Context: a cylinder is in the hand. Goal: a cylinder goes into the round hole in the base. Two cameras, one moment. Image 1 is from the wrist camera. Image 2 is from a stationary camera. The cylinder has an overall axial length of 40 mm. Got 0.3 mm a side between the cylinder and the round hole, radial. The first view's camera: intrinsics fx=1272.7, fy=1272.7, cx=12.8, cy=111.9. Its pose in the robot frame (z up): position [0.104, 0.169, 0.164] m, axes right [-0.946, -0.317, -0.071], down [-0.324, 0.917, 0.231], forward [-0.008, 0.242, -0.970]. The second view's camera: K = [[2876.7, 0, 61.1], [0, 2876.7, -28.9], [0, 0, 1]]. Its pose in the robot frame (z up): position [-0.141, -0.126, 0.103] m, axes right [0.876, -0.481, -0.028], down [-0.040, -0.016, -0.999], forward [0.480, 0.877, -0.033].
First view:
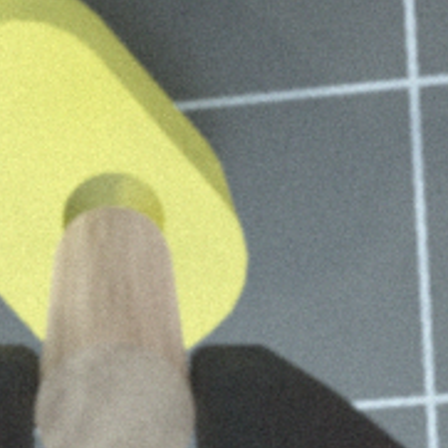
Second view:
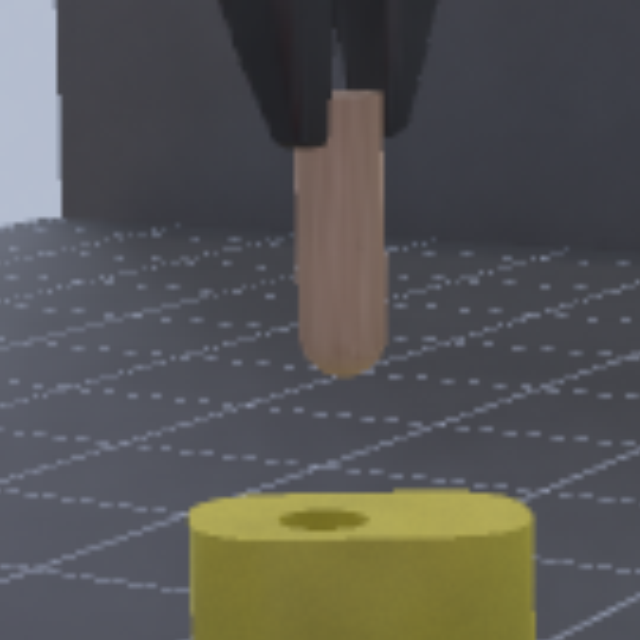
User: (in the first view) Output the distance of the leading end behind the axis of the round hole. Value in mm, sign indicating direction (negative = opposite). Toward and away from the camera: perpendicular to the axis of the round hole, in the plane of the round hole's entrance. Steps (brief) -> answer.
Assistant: The first view: leading end at (112, 246), round hole at (113, 221)
The second view: leading end at (343, 375), round hole at (323, 519)
Let g be the gap along the axis, d the offset away from the first view's camera, and s the offset to the right in the first view
s ≈ -0.2 mm
In the first view it looks 2.7 mm out along the axis: 0.31 g + 0.95 d = 2.7
In the second view it looks 20.1 mm out along the axis: 0.98 g + 0.13 d - 0.18 s = 20.1
Solving: g = 21.0 mm, d = -4.0 mm
Answer: -4.0
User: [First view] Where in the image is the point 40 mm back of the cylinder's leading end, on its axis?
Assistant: (114, 414)
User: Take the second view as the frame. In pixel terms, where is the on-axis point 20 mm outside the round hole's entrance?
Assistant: (319, 381)
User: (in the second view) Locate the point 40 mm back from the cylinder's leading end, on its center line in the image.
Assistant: (337, 94)
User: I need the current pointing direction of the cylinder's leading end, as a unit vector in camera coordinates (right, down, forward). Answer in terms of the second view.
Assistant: [0.03, 1.00, 0.03]
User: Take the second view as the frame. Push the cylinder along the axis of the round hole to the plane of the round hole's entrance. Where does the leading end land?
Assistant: (347, 523)
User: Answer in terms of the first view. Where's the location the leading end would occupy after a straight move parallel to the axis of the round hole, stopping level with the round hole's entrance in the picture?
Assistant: (111, 190)
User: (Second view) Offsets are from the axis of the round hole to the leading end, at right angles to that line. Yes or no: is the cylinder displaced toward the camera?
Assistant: Yes
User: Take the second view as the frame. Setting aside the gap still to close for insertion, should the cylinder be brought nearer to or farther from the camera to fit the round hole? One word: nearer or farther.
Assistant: farther
